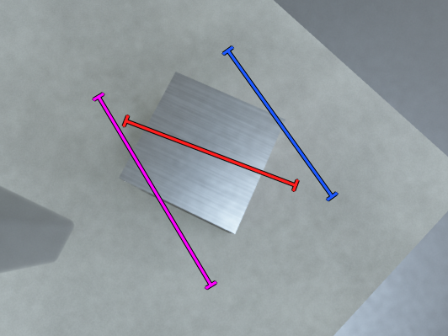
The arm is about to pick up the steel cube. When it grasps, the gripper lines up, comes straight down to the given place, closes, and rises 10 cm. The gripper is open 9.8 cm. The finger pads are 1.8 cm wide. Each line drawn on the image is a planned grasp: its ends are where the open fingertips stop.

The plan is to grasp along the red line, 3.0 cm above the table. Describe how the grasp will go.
It's held firmly, and lifts cleanly.
